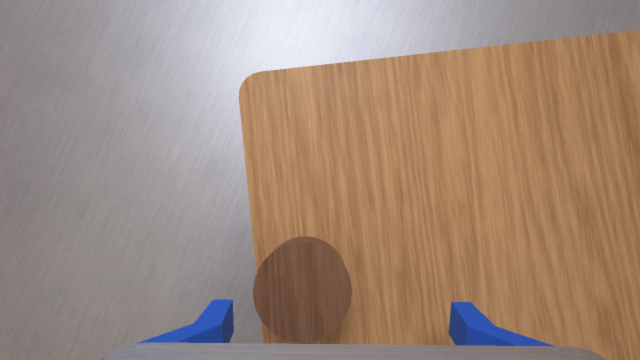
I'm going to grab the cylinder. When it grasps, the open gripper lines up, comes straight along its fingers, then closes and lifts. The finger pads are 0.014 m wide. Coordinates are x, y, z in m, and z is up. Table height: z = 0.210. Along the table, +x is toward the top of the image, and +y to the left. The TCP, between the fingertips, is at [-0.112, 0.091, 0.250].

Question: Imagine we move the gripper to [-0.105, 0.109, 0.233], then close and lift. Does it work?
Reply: Yes.

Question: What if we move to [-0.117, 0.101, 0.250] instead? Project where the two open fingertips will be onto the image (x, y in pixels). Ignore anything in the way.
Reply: [208, 330] and [425, 332]
